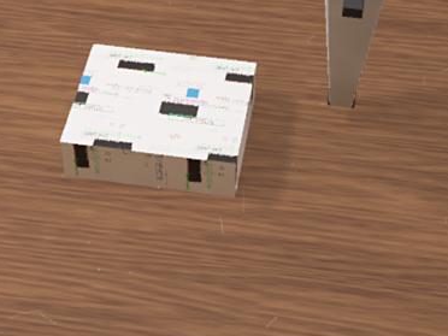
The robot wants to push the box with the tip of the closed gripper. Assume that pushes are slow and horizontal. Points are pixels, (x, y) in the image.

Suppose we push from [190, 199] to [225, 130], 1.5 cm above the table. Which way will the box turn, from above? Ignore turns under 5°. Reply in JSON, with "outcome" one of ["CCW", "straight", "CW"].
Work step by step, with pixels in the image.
In the image, it goes mostly up.
The center of mass is at [162, 118].
The push's line passes right of the center of mass.
Pushing up, right of the center of mass, turns it counterclockwise.
Answer: {"outcome": "CCW"}
